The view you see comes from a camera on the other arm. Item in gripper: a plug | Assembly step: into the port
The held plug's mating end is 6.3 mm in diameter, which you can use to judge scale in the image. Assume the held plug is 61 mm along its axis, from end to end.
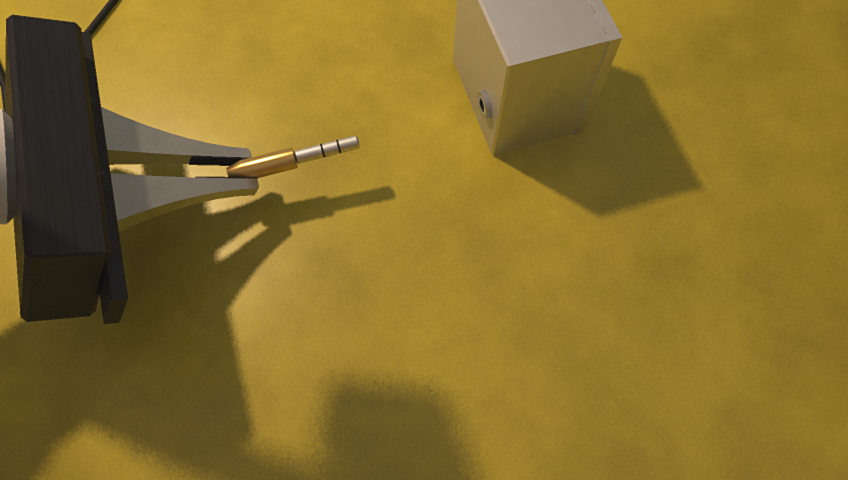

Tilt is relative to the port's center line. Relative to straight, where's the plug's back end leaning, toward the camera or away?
It's leaning away from the camera.

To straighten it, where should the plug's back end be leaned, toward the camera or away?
It should be leaned toward the camera.

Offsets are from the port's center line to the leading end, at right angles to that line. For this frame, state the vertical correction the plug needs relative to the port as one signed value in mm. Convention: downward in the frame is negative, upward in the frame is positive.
+1.8 mm
